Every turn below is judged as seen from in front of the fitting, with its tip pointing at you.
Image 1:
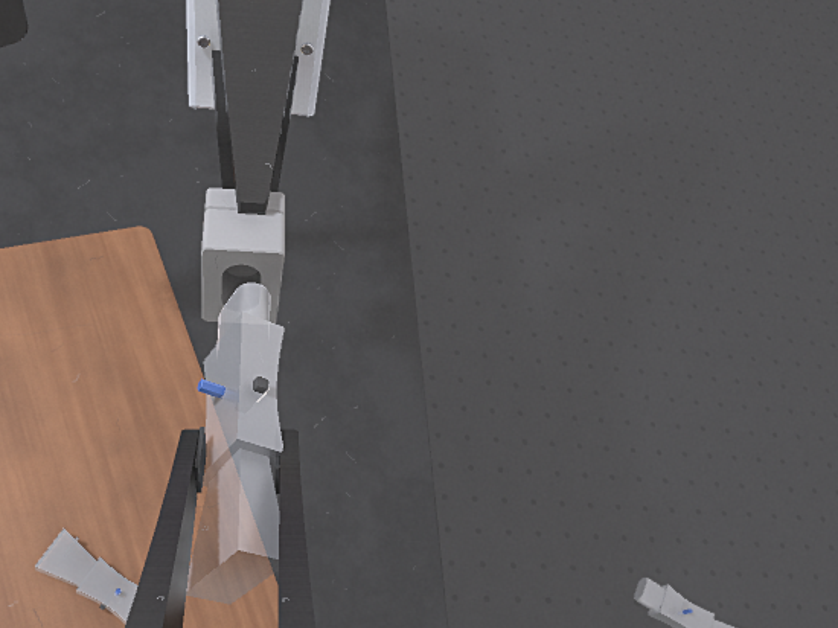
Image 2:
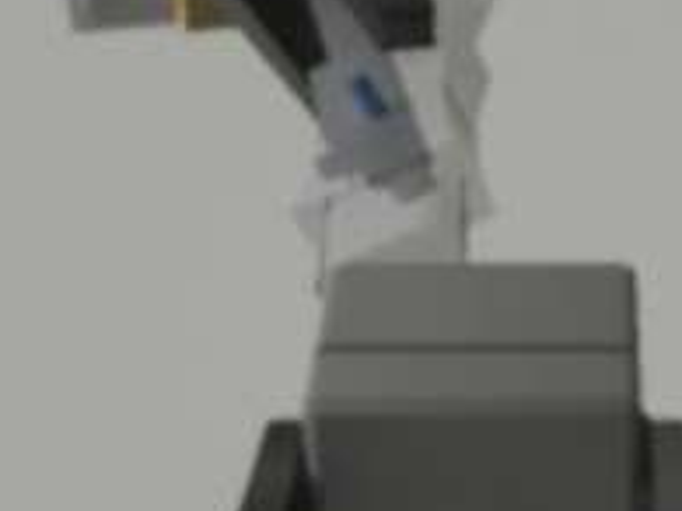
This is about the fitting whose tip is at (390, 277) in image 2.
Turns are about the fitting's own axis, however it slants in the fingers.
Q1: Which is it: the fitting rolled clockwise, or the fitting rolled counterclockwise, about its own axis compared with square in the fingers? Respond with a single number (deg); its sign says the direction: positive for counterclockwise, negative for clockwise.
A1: +30
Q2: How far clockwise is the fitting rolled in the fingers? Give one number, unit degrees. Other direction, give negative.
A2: -30
